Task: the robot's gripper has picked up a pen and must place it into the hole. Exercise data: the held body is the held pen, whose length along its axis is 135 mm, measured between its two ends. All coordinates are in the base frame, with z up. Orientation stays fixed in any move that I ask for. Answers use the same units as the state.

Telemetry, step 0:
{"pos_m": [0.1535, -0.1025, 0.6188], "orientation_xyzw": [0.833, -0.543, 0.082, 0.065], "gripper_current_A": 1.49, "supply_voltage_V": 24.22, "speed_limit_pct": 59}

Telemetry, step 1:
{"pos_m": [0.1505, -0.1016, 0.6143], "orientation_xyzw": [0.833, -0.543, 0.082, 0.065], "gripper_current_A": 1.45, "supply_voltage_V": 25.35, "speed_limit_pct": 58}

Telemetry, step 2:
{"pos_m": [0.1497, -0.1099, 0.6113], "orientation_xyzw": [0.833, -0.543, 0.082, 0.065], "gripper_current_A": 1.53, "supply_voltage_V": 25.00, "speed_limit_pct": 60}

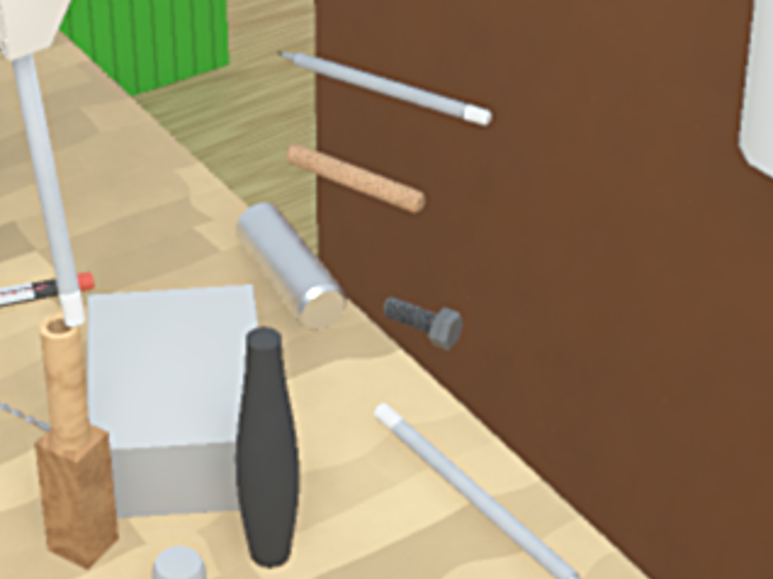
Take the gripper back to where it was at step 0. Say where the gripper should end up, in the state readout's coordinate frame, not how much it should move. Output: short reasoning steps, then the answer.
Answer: Now at [0.1497, -0.1099, 0.6113]
Move by [0.0038, 0.0074, 0.0075]
x: 0.1497 + 0.0038 = 0.1535
y: -0.1099 + 0.0074 = -0.1025
z: 0.6113 + 0.0075 = 0.6188
So: [0.1535, -0.1025, 0.6188]

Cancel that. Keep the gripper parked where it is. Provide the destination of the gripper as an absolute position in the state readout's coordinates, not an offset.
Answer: [0.1497, -0.1099, 0.6113]
